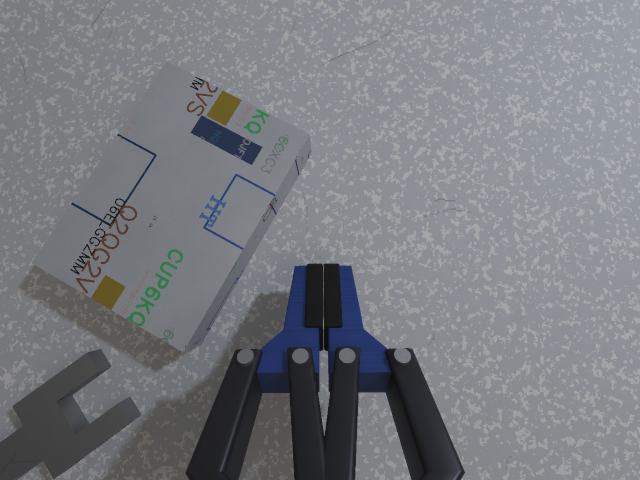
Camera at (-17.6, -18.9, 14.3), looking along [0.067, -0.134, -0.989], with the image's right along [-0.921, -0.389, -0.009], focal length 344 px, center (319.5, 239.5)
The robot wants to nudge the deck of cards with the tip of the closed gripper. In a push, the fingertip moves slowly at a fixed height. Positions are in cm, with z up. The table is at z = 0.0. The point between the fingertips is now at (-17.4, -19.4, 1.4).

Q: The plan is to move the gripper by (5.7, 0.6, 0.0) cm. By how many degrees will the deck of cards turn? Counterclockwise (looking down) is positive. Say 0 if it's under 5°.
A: -25

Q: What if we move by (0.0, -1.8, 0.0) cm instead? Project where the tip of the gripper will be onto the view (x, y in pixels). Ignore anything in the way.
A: (341, 232)

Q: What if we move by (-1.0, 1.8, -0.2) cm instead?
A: (329, 332)
